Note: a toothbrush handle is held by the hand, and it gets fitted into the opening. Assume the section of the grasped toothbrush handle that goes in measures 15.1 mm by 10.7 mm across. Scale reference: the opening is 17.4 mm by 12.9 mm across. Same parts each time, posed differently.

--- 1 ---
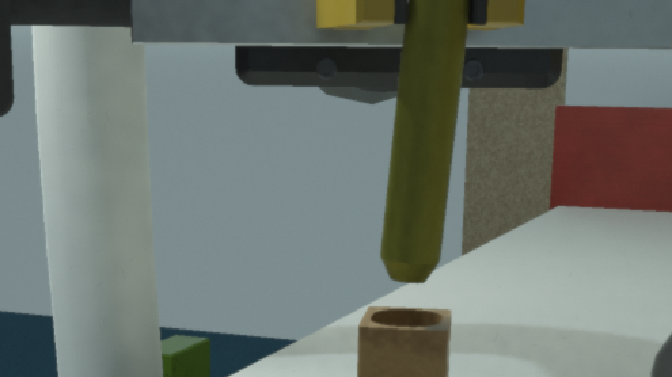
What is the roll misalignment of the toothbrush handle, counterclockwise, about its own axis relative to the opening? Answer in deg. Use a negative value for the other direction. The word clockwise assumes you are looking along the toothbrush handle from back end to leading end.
+0.6
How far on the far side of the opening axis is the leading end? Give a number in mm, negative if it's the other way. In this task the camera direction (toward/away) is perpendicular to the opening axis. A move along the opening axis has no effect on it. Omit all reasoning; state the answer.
-3
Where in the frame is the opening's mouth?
(406, 317)
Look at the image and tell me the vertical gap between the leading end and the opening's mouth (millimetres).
8 mm

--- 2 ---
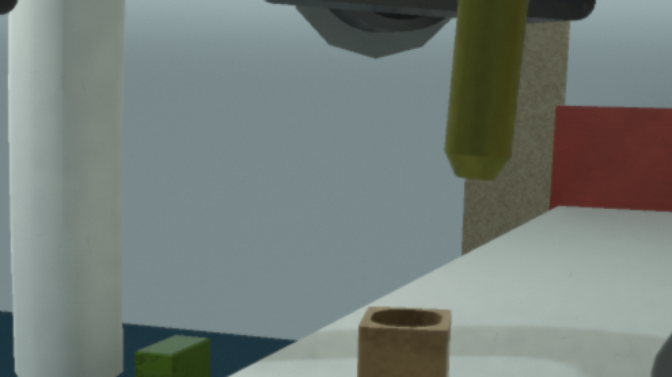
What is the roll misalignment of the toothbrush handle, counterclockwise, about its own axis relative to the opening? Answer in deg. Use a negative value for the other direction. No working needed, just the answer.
+10.3
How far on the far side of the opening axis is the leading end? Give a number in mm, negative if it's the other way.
-10
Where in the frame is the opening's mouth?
(406, 317)
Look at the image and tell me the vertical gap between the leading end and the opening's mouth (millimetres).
27 mm

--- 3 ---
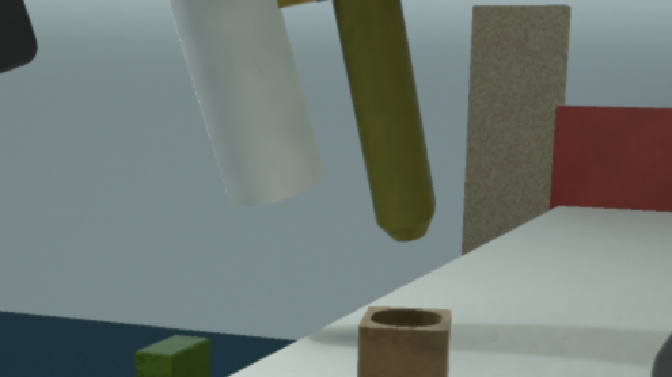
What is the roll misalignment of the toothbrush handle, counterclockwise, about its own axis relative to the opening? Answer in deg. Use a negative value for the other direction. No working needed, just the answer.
0.0
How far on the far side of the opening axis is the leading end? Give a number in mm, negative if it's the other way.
0
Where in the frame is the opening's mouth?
(406, 317)
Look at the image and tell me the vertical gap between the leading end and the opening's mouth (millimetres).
16 mm

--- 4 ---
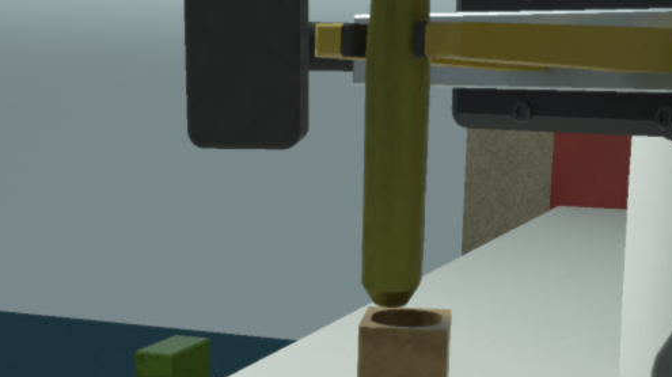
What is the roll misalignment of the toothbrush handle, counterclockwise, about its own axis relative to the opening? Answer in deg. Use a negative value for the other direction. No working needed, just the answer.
-2.1
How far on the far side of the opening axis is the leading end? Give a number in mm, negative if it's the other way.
0
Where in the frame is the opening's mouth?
(406, 317)
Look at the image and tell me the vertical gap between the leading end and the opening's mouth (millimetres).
3 mm

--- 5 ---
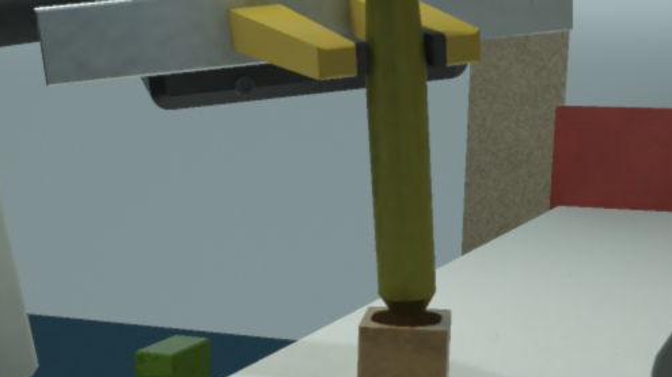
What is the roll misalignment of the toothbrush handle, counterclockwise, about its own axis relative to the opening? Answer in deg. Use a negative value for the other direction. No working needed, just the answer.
+5.6
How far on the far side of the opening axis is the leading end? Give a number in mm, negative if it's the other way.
+4
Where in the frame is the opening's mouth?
(406, 317)
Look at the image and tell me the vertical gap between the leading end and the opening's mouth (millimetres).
1 mm

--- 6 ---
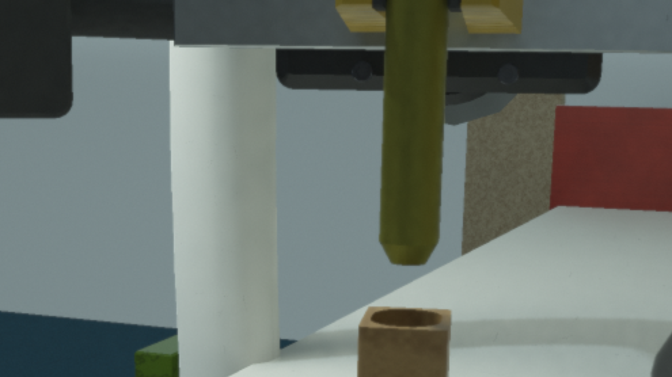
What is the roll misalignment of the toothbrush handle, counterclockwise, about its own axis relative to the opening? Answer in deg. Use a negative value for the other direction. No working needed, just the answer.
0.0
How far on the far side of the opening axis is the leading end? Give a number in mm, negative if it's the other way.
0
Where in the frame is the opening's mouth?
(406, 317)
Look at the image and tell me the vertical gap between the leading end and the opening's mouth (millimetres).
10 mm

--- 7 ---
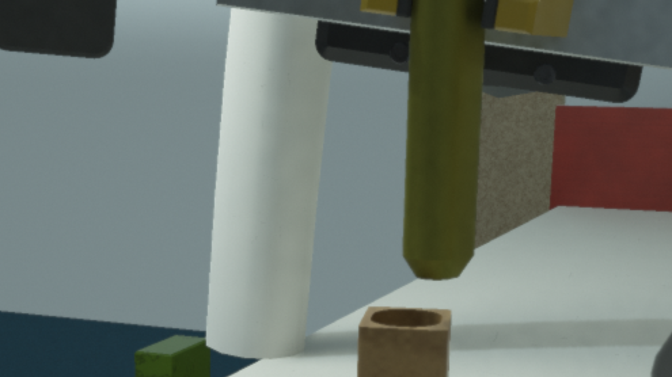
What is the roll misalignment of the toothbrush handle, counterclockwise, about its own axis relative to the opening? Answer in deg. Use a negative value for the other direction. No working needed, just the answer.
-29.0
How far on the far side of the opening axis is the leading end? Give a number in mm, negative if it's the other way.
-1
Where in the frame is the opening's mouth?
(406, 317)
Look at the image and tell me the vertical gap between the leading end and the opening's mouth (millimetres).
8 mm

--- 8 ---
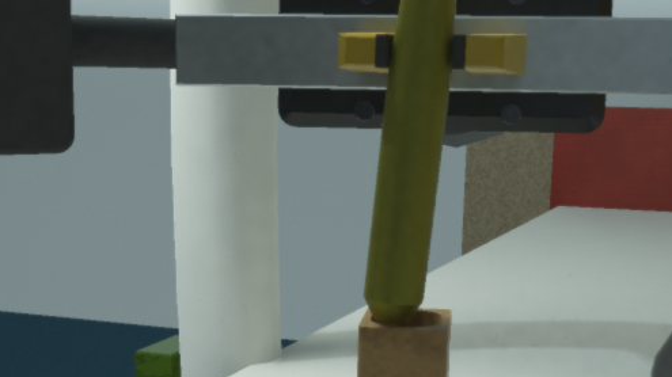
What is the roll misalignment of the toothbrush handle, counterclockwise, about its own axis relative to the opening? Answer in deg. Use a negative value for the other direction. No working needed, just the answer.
0.0
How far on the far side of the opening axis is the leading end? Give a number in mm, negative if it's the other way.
-3
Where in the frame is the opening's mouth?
(406, 317)
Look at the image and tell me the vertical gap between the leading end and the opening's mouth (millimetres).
0 mm
